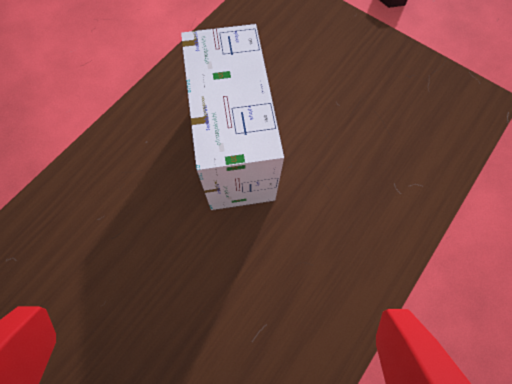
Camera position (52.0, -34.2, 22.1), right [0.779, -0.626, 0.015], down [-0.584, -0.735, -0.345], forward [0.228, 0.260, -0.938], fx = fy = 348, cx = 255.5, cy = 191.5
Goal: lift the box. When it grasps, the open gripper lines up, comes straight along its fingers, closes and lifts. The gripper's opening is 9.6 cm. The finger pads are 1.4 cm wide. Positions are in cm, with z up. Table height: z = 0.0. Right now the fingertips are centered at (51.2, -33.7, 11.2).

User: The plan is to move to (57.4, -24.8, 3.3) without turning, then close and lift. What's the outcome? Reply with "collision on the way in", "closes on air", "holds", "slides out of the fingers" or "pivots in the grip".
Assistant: holds

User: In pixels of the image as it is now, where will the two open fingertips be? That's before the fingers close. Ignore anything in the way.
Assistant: (144, 132) and (301, 134)

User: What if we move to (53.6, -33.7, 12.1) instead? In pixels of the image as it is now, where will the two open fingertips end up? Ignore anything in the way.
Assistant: (111, 265) and (448, 268)

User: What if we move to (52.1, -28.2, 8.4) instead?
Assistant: (44, 196) and (275, 198)

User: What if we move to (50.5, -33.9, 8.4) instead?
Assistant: (77, 339) and (343, 341)
